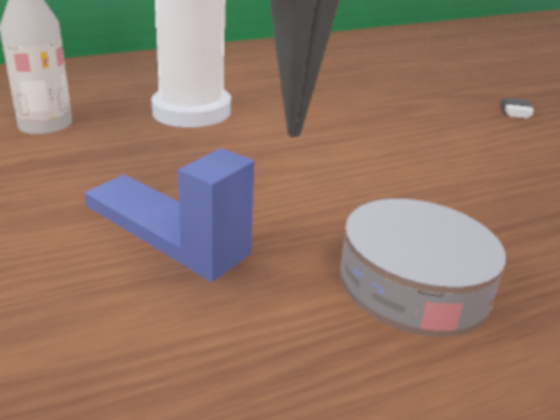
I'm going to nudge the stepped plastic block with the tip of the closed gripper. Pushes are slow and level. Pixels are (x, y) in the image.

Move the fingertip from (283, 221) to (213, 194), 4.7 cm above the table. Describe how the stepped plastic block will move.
It slides along with almost no turn.
